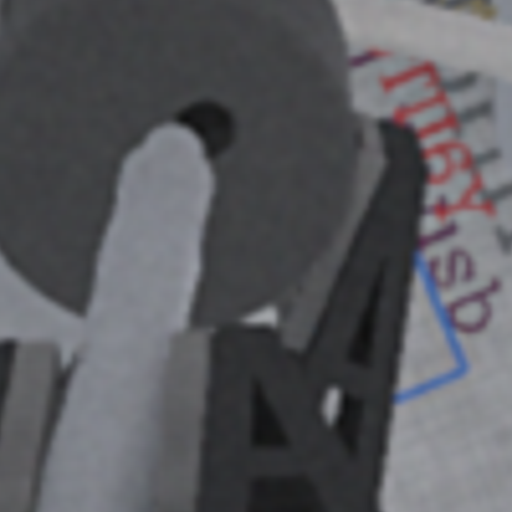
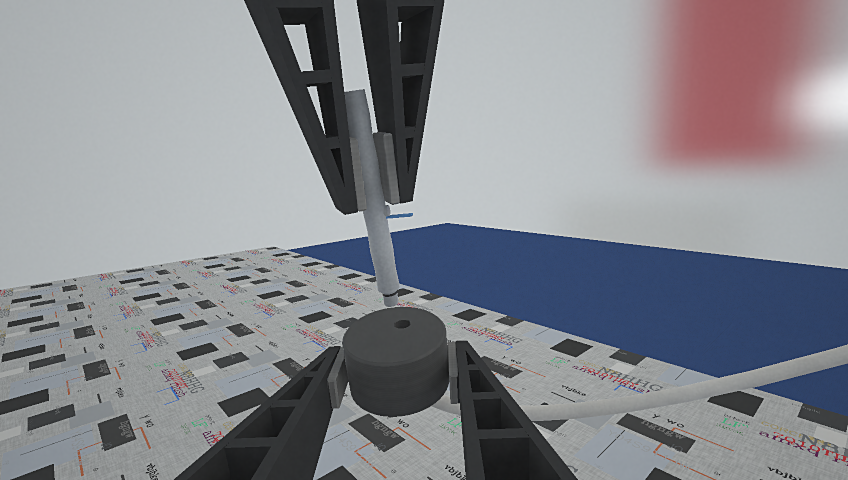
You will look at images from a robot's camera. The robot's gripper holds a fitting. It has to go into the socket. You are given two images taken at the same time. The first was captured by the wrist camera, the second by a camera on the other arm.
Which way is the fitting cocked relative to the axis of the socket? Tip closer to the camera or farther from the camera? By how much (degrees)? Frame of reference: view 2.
closer, 1°

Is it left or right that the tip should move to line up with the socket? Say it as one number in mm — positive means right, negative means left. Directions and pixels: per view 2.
2

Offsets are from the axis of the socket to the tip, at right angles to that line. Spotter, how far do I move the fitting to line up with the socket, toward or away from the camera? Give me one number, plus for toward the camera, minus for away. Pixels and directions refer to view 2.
+1 mm

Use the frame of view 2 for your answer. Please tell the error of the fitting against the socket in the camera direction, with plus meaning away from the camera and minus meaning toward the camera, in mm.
+1 mm

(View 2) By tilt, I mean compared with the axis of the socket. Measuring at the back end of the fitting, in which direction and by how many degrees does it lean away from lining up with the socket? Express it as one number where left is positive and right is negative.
+3°

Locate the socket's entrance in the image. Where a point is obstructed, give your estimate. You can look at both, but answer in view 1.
(205, 130)

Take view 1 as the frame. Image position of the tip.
(173, 151)

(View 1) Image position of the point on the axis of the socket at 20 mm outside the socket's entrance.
(196, 274)

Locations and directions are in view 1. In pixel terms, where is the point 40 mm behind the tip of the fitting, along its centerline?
(100, 488)

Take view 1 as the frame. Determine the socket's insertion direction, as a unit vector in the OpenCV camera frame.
[0.04, -0.28, 0.96]

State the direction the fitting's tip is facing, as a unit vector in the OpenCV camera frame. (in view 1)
[0.09, -0.25, 0.97]

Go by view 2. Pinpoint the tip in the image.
(391, 303)

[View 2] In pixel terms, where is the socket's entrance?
(402, 323)

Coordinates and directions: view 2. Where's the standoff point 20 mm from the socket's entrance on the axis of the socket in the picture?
(395, 257)

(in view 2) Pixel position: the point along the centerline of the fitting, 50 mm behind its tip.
(357, 116)

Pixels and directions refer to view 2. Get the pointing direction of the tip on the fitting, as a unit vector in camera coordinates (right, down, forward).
[0.14, 0.93, 0.33]

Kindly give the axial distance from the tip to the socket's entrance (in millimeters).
6 mm

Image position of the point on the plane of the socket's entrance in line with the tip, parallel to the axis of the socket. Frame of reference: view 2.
(393, 323)

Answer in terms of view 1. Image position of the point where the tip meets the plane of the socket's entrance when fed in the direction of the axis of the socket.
(176, 111)

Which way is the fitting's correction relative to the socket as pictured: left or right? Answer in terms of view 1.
Right

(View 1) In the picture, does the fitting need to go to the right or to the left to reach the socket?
It needs to go to the right.
